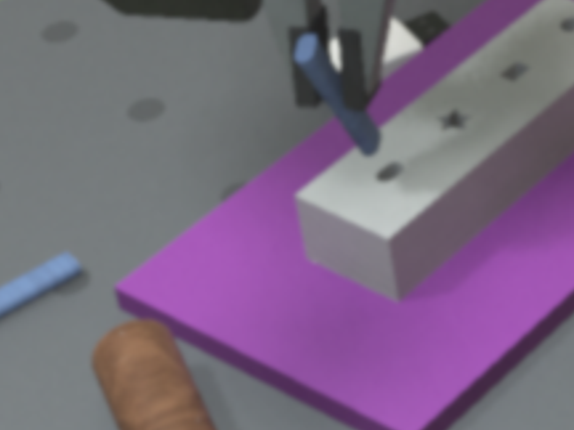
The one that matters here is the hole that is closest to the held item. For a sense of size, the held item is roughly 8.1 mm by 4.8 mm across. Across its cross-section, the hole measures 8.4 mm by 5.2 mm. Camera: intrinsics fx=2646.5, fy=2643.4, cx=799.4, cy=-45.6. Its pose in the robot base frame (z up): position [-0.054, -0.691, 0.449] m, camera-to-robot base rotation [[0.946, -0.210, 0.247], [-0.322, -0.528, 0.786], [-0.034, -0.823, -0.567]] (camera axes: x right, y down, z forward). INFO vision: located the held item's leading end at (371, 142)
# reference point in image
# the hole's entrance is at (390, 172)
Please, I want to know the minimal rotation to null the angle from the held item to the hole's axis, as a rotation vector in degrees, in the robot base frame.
[-13, 17, 0]
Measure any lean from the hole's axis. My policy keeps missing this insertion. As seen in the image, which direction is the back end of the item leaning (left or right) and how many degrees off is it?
Left, 15.8 degrees
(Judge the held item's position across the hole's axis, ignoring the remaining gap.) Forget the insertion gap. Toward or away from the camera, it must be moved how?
Away from the camera
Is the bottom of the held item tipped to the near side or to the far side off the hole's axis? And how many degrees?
Far side, 15.4°
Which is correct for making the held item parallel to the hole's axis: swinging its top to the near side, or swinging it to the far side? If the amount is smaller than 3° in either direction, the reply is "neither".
Far side
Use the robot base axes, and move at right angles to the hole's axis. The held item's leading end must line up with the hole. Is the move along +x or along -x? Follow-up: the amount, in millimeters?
+x, 4 mm
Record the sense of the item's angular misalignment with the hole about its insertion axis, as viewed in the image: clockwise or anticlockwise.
anticlockwise
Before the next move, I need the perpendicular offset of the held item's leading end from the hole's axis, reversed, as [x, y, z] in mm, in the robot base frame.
[3.7, 2.6, 0.0]
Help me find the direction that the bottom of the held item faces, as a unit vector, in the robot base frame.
[0.30, 0.23, -0.93]
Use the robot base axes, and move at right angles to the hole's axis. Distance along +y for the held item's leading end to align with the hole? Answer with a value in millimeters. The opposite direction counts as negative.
+3
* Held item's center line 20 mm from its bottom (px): (341, 99)
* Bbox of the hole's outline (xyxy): [375, 162, 404, 182]
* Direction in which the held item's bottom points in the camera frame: [0.24, 0.58, 0.78]
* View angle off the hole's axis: 51.7°
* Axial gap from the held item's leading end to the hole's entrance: 12 mm
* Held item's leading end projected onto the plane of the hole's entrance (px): (377, 181)
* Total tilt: 21.9°
